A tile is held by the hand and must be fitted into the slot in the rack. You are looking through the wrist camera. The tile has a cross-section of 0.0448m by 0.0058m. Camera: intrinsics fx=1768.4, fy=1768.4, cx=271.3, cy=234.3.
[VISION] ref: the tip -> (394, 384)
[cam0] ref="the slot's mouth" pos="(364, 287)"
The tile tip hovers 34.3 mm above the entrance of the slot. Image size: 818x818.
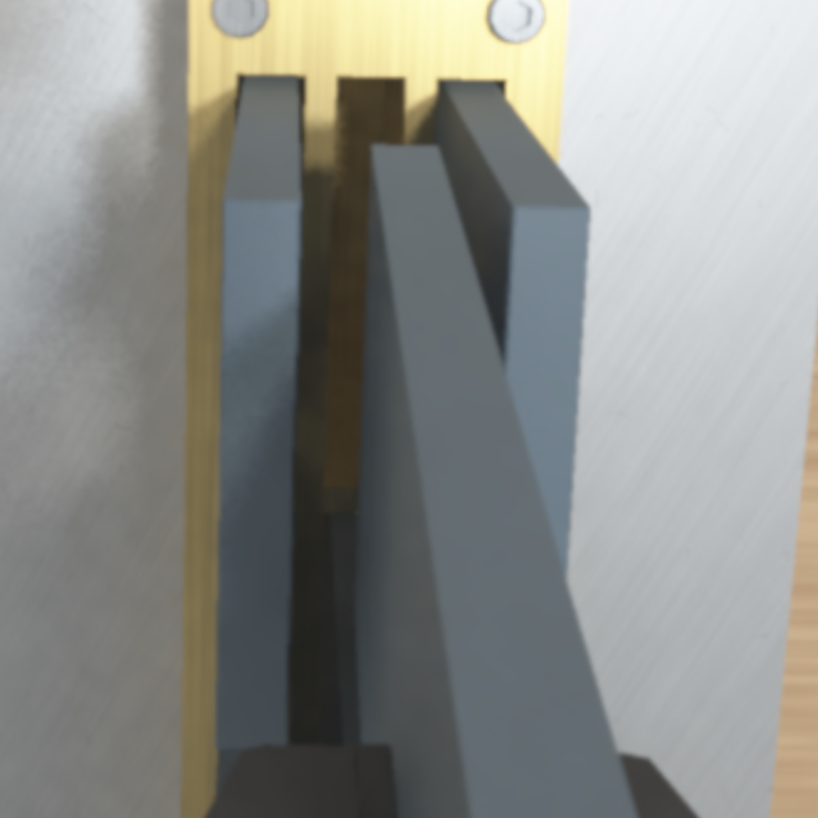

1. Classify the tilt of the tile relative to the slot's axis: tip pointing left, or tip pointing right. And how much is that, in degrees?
Right, 1 degree
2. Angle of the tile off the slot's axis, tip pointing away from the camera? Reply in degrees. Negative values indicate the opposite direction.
-3
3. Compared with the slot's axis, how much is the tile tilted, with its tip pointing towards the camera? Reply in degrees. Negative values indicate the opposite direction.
3
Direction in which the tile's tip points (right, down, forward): [0.02, -0.29, 0.96]
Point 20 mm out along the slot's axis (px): (372, 339)
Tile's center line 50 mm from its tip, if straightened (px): (439, 631)
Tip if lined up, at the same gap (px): (379, 385)
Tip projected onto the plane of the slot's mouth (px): (376, 287)
